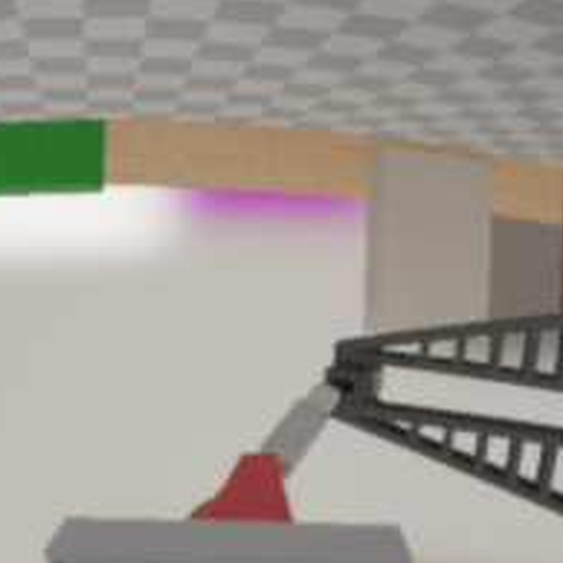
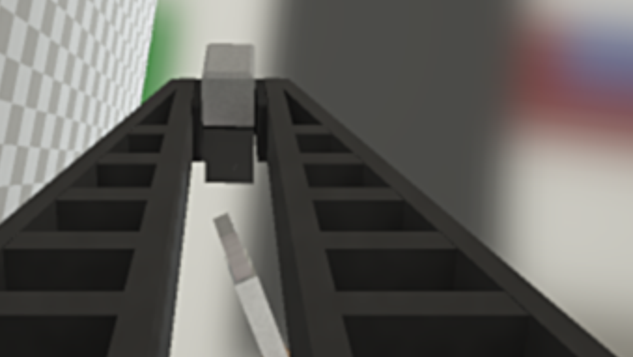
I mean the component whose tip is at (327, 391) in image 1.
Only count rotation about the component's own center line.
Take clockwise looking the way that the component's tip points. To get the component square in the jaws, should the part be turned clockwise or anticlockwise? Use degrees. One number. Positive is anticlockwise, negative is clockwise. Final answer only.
17

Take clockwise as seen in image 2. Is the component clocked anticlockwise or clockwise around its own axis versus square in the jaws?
Anticlockwise

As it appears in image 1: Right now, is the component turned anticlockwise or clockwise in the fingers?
Clockwise

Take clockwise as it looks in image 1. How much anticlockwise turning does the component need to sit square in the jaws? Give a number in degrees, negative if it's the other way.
17
